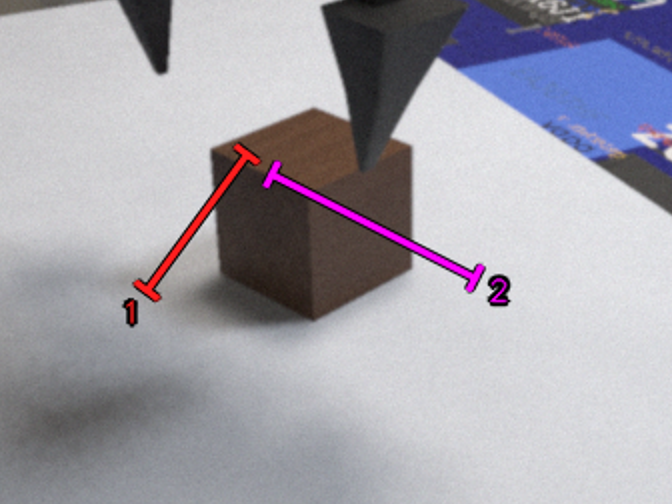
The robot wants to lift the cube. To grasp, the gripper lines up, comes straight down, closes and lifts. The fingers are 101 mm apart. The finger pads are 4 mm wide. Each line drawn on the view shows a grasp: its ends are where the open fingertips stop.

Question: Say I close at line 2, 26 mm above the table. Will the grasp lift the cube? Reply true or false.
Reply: true
